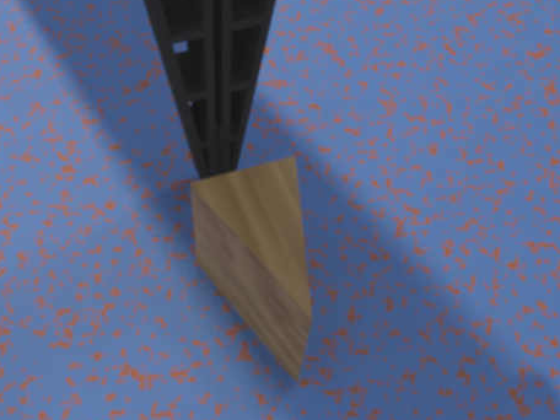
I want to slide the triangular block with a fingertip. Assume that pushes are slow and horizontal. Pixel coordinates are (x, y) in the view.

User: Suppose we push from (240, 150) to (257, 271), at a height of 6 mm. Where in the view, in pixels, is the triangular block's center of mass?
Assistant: (261, 257)

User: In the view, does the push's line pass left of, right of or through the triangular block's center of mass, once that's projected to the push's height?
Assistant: Through it

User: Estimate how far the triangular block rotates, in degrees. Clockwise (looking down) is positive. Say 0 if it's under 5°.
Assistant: 0
